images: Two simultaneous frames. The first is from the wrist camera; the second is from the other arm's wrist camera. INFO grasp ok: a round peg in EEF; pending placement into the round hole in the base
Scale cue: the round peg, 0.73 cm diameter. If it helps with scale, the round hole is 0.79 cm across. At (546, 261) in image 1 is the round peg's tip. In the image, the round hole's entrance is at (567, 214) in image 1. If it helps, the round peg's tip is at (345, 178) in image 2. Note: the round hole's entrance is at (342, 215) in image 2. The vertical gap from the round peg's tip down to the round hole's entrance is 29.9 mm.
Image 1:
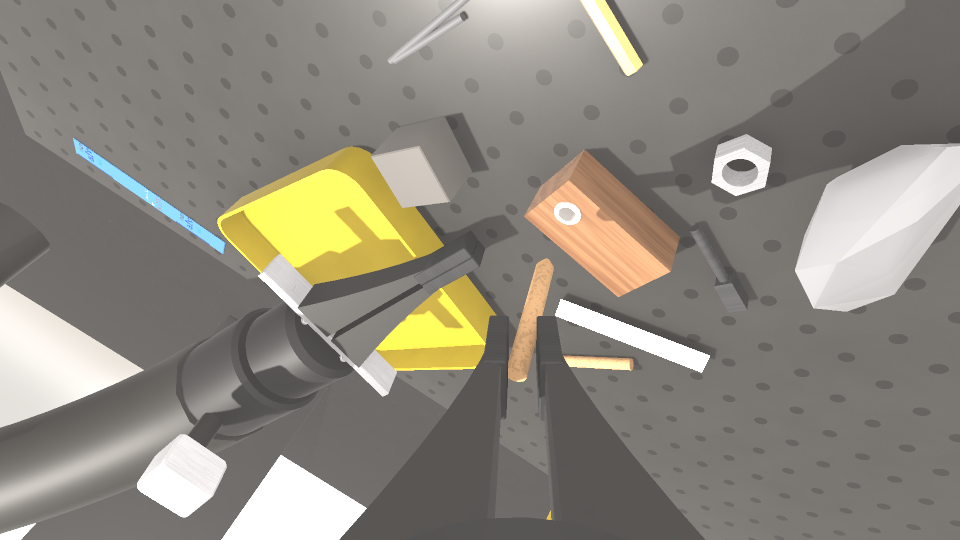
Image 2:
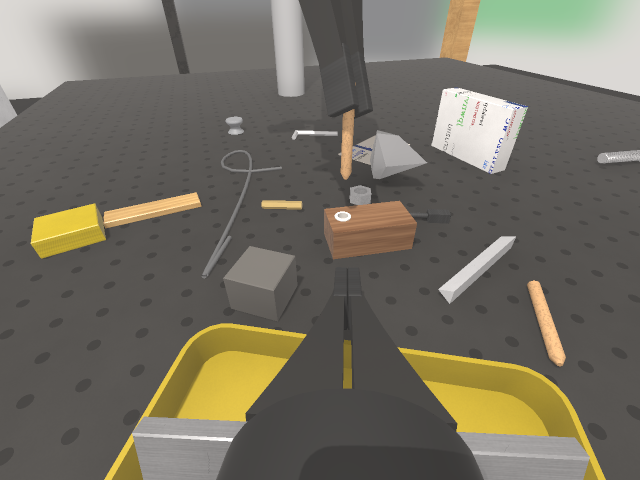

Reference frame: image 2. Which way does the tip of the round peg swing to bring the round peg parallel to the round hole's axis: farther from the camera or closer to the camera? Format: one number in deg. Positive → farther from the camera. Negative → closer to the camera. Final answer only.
11.0

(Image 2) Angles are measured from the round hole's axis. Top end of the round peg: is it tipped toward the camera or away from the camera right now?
away

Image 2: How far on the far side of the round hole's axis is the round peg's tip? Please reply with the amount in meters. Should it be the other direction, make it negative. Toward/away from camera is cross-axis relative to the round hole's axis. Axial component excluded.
0.000

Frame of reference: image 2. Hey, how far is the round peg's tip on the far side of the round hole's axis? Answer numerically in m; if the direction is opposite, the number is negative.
0.000
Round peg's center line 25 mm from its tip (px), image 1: (535, 302)
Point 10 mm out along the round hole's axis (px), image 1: (560, 228)
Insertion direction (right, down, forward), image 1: [0.40, -0.69, 0.61]
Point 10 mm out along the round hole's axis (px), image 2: (343, 204)
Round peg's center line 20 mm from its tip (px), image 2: (346, 149)
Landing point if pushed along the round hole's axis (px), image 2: (343, 215)
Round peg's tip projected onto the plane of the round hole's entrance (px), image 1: (568, 215)

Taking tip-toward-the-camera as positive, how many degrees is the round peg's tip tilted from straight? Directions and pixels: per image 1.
-8.6 degrees
